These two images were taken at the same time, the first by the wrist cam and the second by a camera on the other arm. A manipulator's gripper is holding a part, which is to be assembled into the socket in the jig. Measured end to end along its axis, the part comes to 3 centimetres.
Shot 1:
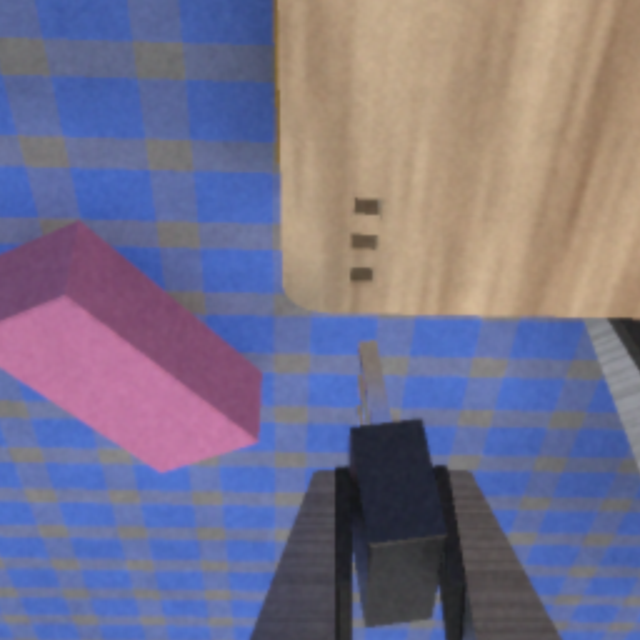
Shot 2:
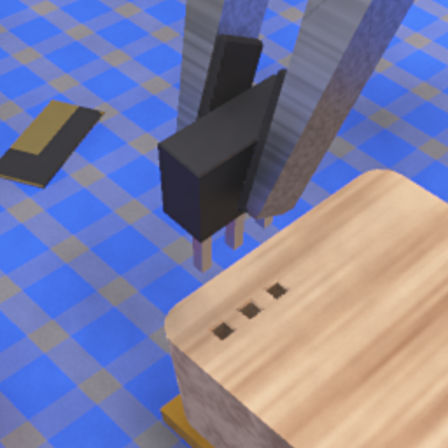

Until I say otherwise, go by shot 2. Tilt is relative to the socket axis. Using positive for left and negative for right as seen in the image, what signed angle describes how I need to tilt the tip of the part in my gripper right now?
-5.1°
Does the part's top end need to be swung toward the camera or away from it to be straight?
The top end needs to be swung away from the camera.
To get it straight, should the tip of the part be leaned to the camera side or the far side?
Lean it 5.9° to the camera side.
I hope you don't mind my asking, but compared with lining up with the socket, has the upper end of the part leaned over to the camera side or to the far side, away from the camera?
Camera side
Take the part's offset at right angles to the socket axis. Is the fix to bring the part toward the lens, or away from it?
Away from the lens, 1.7 mm.
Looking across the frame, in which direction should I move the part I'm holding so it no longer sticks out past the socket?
To the right.
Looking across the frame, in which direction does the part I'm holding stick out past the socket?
To the left.
